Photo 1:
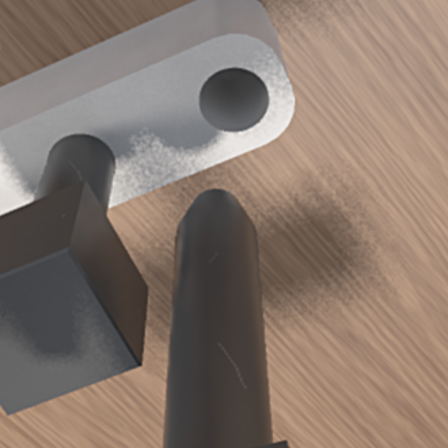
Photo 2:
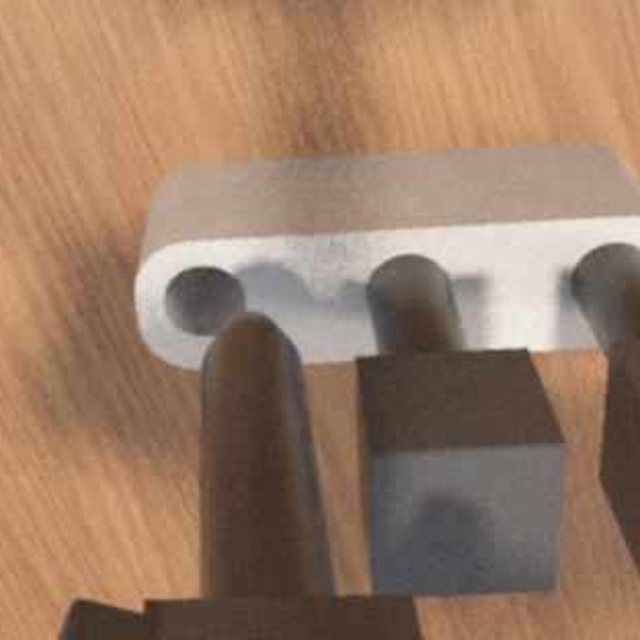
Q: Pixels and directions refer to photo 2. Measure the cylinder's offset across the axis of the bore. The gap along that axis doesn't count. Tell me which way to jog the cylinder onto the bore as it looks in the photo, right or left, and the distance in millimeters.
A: Left, 8.8 millimeters

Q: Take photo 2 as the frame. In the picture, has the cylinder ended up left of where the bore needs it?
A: No

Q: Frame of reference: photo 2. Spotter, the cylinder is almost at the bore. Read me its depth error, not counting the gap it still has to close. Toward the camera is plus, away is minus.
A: +11.1 mm

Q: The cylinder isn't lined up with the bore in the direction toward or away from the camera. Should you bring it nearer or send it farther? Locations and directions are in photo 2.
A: Farther

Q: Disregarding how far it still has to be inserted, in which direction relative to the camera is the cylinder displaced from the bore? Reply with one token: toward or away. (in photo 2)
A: toward

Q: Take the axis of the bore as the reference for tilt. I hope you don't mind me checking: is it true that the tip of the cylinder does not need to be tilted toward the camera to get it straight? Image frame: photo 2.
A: No

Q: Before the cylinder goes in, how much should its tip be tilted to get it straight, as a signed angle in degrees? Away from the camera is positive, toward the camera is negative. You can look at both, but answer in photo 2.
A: -3.6°

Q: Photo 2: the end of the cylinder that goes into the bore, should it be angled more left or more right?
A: right

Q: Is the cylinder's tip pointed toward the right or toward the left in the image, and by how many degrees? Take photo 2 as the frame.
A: Toward the left, 2.2°

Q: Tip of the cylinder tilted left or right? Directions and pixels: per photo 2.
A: Left
